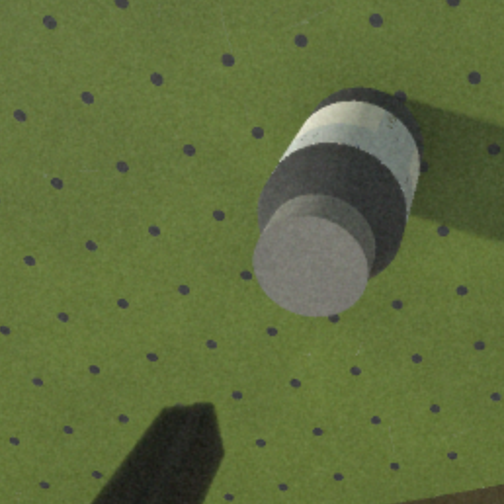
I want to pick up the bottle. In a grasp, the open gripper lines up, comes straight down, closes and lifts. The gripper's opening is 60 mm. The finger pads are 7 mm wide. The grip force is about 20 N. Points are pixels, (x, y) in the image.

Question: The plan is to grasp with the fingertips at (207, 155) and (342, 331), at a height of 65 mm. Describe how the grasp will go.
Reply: It slips out as the fingers close.
